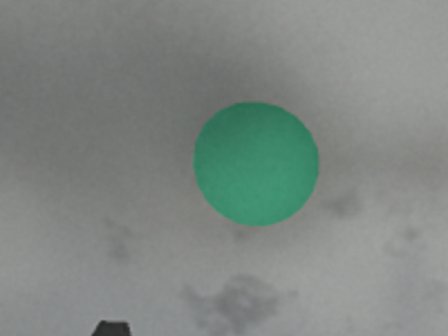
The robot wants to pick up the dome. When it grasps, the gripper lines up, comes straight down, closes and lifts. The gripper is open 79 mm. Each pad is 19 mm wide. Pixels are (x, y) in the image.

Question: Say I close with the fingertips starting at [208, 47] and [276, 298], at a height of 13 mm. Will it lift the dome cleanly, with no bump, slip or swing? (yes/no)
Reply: no
